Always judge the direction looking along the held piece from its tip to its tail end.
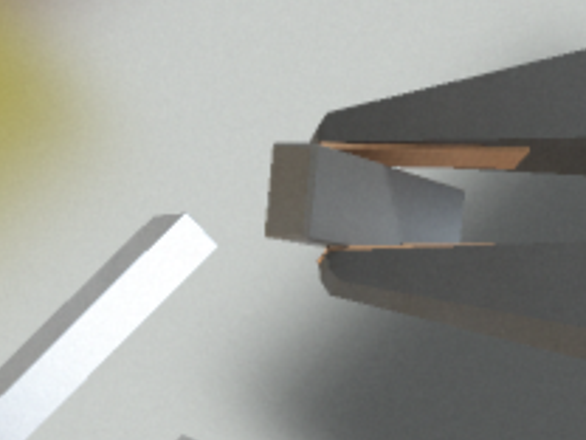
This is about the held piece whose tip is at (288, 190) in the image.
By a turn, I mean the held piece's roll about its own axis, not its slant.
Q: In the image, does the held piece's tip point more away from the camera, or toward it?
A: Toward

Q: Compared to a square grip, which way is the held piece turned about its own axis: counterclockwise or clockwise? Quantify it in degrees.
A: Clockwise, 16°
